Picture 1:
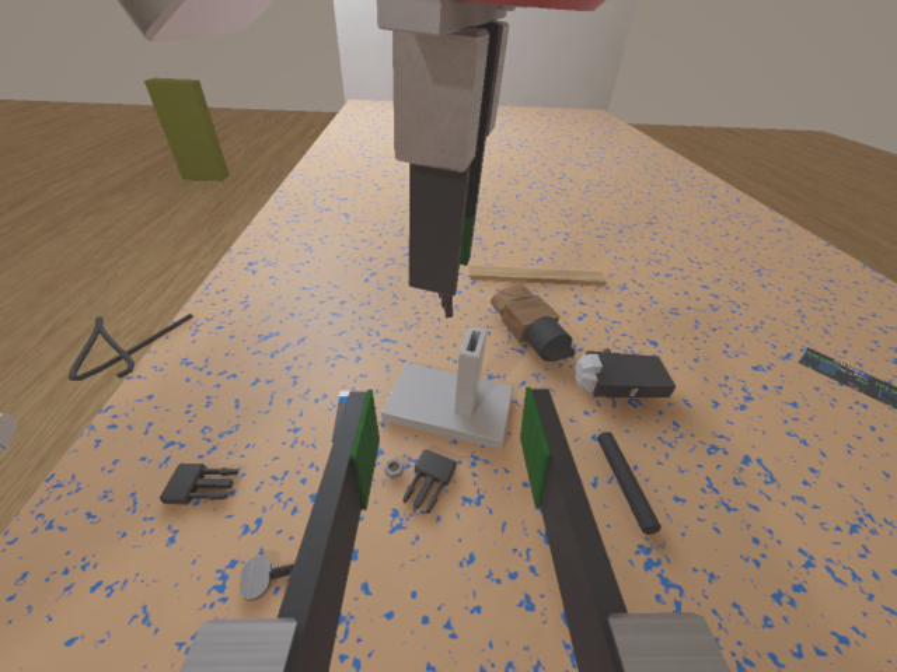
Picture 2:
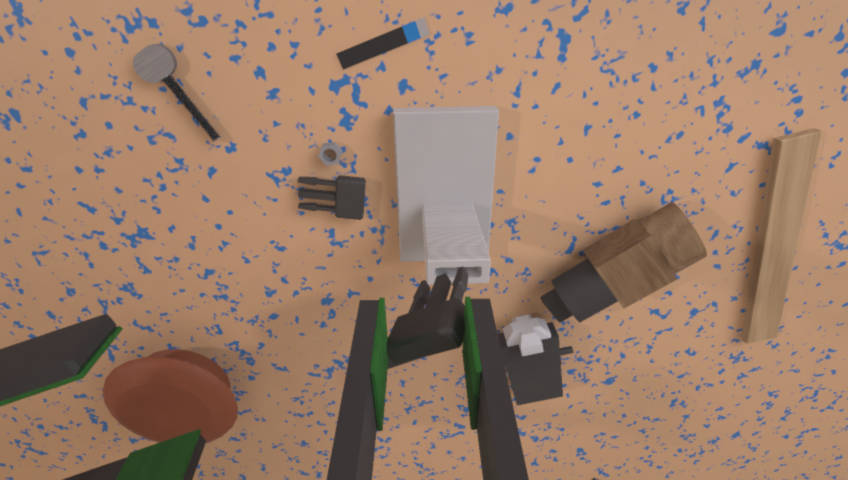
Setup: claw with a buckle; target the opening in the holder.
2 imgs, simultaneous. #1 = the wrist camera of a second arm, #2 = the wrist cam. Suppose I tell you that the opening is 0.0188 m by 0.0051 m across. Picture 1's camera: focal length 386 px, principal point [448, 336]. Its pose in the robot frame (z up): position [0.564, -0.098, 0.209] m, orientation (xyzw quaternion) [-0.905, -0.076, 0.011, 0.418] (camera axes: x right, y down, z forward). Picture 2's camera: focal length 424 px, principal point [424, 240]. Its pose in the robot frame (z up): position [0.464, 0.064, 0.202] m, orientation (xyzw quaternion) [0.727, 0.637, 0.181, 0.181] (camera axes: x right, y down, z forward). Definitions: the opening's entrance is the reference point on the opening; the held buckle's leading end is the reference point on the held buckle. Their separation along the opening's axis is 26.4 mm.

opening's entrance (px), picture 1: [473, 340]
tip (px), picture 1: [445, 306]
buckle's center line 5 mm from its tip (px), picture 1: [445, 300]
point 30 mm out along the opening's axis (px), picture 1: [478, 298]
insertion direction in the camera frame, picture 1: [-0.04, 0.76, 0.65]
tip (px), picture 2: [444, 278]
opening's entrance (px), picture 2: [458, 272]
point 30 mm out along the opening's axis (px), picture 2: [467, 322]
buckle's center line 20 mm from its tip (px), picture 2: [431, 317]
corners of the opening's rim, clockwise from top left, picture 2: [434, 267], [482, 266], [481, 277], [434, 278]
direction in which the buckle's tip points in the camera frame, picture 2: [0.23, -0.48, 0.85]
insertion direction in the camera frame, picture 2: [-0.03, -0.49, 0.87]
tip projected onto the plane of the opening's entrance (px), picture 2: [439, 238]
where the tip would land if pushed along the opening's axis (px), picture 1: [443, 343]

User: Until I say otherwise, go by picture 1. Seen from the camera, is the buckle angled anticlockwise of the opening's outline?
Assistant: Yes

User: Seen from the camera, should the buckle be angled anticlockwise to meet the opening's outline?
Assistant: No

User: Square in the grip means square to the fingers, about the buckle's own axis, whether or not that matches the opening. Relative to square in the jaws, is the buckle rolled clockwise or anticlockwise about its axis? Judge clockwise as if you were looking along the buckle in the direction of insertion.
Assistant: anticlockwise

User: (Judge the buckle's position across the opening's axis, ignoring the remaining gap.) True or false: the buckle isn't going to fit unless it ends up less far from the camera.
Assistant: False

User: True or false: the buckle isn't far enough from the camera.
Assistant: True

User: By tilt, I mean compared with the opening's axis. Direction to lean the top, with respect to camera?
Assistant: Away from the camera.

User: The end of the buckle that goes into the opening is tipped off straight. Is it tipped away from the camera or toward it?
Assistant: away

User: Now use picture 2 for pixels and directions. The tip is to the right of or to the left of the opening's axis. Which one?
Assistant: left
